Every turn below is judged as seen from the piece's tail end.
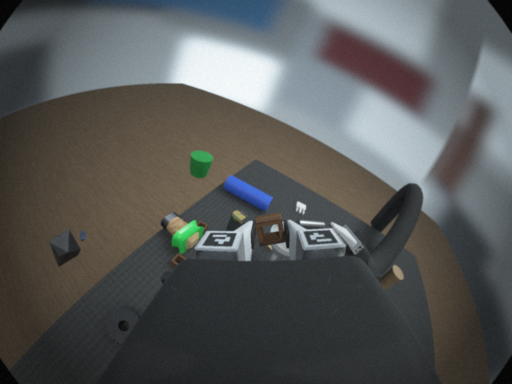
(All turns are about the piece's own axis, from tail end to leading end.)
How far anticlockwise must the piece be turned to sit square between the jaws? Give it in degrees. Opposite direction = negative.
-9

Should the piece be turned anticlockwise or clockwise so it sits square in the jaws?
clockwise
